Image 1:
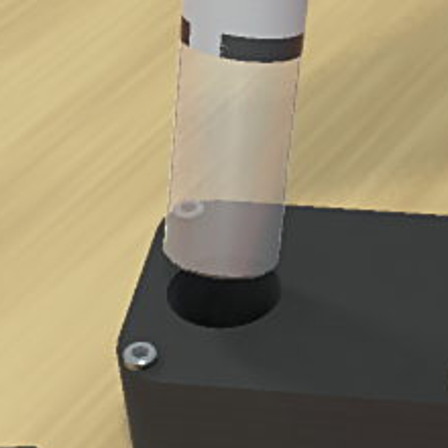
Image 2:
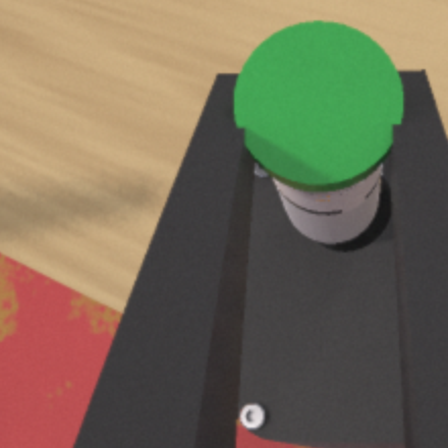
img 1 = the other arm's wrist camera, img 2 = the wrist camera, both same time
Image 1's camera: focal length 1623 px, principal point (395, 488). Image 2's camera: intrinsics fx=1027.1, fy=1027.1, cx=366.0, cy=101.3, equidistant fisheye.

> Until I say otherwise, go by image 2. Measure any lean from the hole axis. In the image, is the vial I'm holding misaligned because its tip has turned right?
No
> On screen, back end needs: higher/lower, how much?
Higher, 7°
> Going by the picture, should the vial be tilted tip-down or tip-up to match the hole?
tip-down
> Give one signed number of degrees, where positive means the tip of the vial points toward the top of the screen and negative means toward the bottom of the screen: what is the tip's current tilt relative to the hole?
7
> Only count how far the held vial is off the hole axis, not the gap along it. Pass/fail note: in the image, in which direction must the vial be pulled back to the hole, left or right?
Right
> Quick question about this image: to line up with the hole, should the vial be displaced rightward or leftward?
It should be displaced rightward.
